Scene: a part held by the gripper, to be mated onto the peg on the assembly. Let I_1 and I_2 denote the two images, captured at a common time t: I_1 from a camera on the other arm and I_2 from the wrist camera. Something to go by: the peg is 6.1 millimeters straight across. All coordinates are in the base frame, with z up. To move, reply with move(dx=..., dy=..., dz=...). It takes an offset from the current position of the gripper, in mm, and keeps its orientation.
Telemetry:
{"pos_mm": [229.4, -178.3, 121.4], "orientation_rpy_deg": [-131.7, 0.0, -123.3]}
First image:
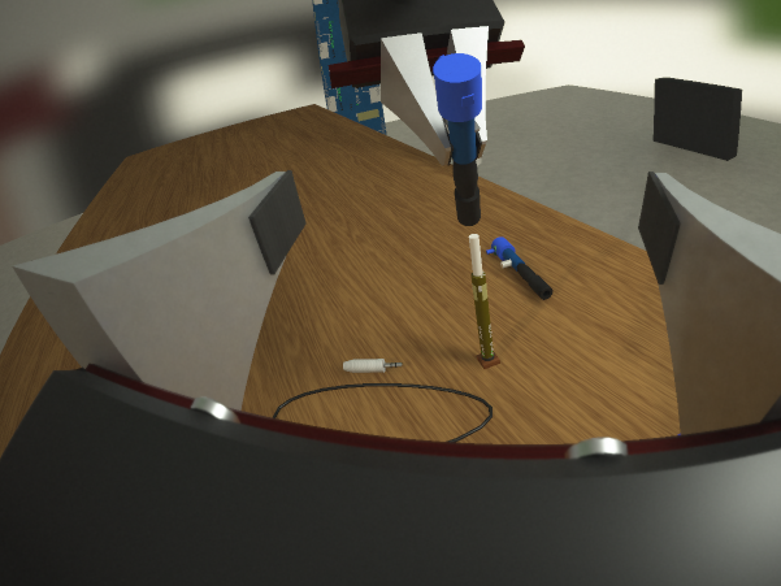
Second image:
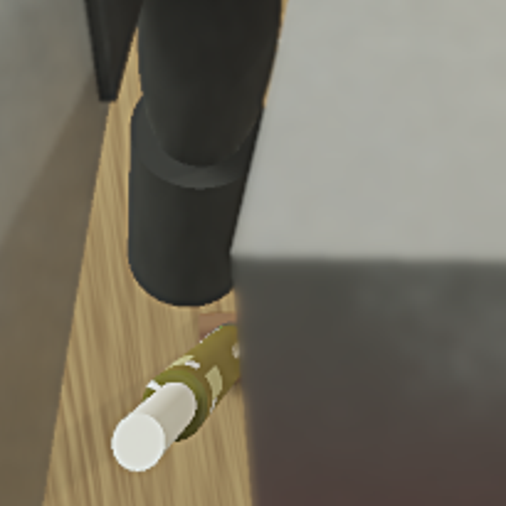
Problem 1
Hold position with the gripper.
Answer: move(dx=0.0, dy=0.0, dz=0.0)
